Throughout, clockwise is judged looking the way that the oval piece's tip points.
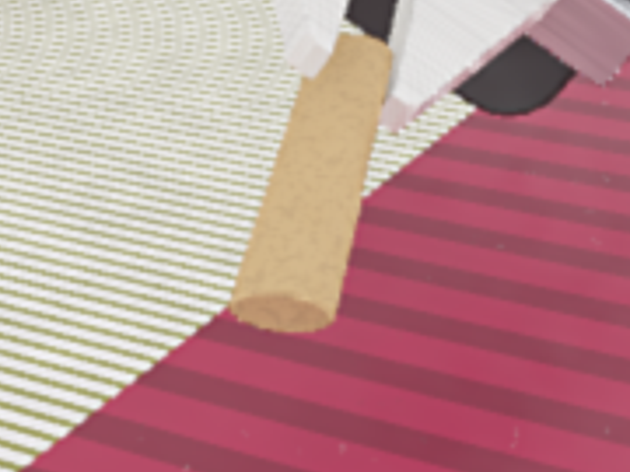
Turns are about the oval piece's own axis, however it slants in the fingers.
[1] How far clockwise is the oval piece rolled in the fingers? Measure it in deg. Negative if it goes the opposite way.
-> 30

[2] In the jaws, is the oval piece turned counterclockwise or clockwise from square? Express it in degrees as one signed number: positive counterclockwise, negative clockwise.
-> -30
